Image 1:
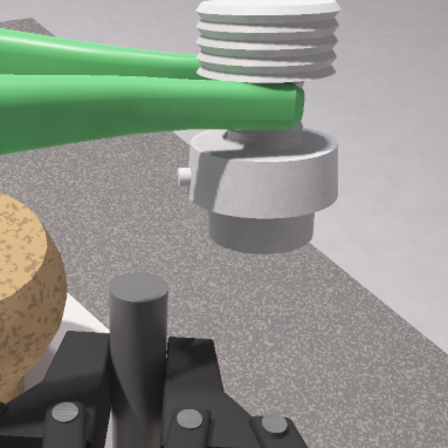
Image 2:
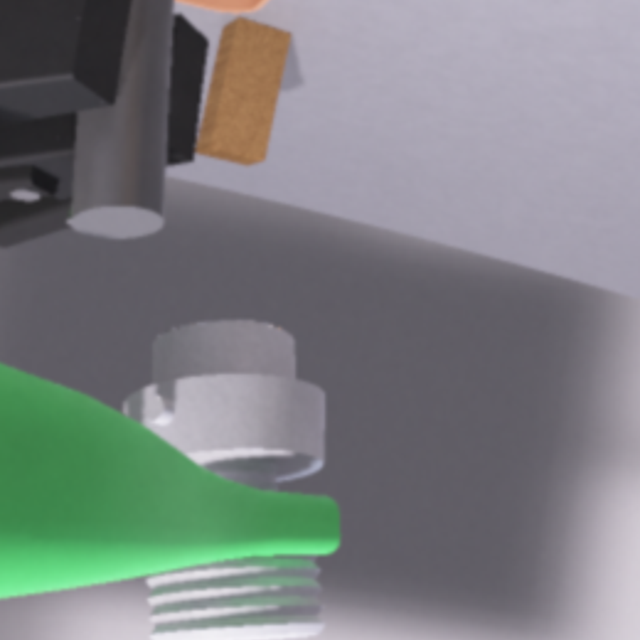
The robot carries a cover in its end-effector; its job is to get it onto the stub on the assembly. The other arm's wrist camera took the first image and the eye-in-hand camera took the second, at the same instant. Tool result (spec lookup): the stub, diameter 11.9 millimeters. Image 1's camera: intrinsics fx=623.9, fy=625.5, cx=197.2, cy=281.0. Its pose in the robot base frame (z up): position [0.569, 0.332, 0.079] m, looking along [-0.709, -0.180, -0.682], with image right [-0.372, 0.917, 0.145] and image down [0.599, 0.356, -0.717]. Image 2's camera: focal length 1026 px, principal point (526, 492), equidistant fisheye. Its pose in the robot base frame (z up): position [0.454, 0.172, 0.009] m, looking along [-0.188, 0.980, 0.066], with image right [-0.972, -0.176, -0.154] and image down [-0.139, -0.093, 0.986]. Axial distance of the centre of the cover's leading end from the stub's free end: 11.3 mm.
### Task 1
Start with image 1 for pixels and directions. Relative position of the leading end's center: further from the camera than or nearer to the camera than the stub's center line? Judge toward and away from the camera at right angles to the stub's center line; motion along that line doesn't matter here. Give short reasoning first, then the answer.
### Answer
Image 1: leading end at (260, 233), stub at (138, 286)
Image 2: leading end at (223, 343), stub at (117, 223)
Let g be the gap along the axis, d the offset away from image 1's camera, and s the offset to the right in image 1
s ≈ 23.4 mm
In image 1 it looks 10.4 mm out along the axis: 0.87 g + 0.5 d - 0.05 s = 10.4
In image 2 it looks 15.3 mm across the axis (right is positive): 0.86 d + 0.51 s = 15.3
Solving: g = 11.0 mm, d = 3.9 mm
Final answer: further

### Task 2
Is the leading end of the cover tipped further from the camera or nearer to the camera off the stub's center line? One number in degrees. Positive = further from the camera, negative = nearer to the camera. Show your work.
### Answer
If it were straight, the cover would be seen about 65° from end-on
It's seen about 67° from end-on
Its back end leans 67 - 65 = 2° further from the camera, so its leading end points nearer to the camera
Final answer: -2

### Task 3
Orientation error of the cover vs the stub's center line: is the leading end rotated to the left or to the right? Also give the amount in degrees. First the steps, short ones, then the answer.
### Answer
Leading end at (260, 233)
30 mm back along its center line: (265, 73)
If it were straight, that would be at (277, 74)
The difference has a component of 11.9 px to the left
At about 5.79 px/mm, that's 11.9 / 5.79 = 2.1 mm
Its back end leans asin(2.1 / 30) = 4° that way, so its leading end points to the right
Final answer: right, 4°

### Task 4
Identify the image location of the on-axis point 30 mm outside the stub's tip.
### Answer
(139, 138)

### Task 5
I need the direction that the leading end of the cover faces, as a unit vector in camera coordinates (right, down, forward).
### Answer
[0.02, 0.89, 0.46]

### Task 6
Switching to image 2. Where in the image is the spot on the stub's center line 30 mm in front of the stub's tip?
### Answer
(116, 462)

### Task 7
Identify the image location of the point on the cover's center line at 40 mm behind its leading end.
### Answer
(237, 629)

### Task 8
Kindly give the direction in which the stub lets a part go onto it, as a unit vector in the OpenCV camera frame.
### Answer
[-0.07, -1.00, 0.07]

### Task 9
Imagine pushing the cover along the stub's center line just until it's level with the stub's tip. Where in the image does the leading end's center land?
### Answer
(222, 266)

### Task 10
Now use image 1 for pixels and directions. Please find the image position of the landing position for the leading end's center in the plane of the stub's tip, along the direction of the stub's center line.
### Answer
(254, 283)

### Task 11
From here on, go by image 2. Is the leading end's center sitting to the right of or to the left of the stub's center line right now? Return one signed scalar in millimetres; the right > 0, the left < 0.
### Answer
+14.3

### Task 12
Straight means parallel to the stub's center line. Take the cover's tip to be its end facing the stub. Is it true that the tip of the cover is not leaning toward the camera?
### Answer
Yes

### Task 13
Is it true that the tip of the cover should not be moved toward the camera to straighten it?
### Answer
No
